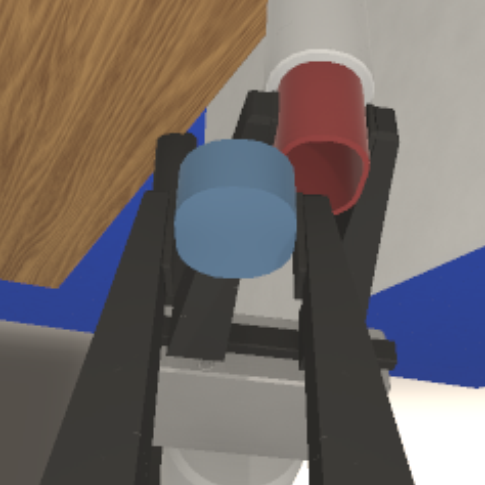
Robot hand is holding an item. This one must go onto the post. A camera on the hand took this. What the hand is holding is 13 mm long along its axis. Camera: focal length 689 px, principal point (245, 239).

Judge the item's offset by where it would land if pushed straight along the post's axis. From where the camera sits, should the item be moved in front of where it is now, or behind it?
in front

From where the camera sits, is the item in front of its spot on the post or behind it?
behind

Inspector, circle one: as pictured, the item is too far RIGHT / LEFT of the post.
Left

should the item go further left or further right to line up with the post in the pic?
further right

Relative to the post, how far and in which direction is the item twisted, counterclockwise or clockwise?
It's twisted 5° counterclockwise.

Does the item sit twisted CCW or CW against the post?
It sits twisted 5° CCW.

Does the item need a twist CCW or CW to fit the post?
It needs a 5° twist CW.

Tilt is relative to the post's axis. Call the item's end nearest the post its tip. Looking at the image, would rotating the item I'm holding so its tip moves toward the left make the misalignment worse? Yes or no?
Yes

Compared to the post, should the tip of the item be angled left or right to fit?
Right.
